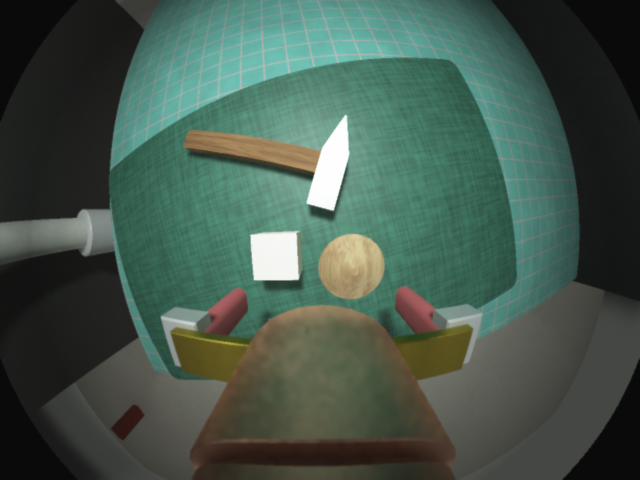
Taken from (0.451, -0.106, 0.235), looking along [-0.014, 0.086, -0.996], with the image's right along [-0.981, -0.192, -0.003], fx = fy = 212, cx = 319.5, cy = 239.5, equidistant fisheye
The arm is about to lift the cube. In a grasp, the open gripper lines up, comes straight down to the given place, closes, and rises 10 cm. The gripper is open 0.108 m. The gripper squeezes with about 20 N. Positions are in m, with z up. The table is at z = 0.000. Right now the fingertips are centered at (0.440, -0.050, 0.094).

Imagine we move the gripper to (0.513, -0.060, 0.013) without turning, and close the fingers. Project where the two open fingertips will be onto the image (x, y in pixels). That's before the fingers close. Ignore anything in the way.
(214, 251) and (306, 251)

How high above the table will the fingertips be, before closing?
0.013 m

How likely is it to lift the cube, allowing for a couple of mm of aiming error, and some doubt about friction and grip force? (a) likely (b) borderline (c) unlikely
a

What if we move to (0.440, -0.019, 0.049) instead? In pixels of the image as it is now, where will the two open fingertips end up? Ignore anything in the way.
(259, 313) and (370, 312)

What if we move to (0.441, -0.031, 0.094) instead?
(244, 322) and (386, 322)

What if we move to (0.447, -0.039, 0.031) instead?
(260, 287) and (365, 287)

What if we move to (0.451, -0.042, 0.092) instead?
(235, 306) and (378, 307)

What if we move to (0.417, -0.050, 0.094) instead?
(277, 308) and (421, 303)

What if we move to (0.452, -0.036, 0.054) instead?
(248, 295) and (364, 296)

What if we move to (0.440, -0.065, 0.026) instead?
(271, 264) and (376, 262)

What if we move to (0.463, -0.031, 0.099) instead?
(216, 317) and (360, 322)
